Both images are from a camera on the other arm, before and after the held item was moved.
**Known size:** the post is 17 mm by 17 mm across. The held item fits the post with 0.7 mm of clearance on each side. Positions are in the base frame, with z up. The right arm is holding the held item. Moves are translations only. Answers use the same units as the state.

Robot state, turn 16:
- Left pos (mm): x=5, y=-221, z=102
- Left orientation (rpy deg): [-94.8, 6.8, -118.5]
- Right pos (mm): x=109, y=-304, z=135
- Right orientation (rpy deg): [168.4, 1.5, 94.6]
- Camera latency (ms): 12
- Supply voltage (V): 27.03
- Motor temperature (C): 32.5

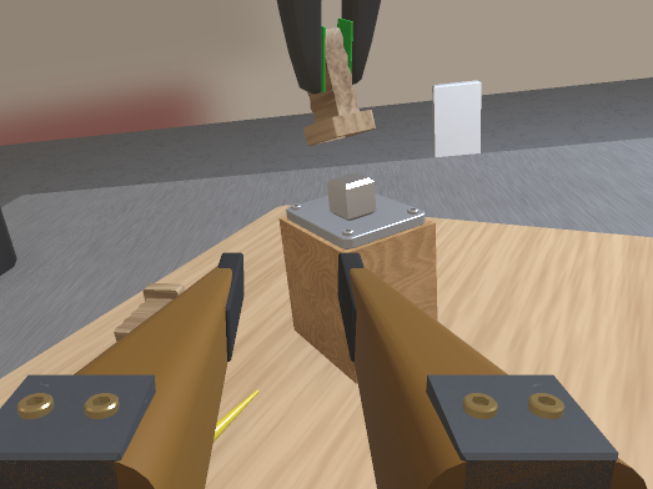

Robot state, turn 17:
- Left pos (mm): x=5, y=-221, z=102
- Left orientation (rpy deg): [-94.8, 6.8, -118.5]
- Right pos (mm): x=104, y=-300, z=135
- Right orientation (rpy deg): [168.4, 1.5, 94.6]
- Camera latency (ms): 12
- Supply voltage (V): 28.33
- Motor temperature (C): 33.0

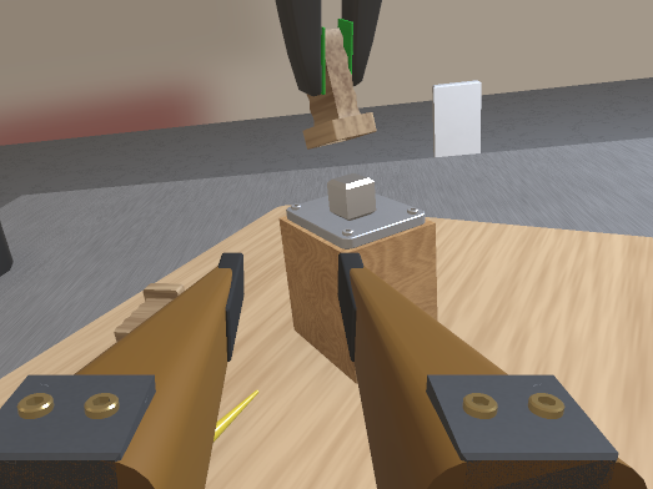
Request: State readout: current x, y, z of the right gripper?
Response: x=104, y=-300, z=135

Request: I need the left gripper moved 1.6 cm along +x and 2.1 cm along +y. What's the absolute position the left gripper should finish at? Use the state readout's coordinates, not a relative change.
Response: x=21, y=-200, z=102

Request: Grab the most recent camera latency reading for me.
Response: 12 ms

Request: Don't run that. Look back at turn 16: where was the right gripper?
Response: x=109, y=-304, z=135
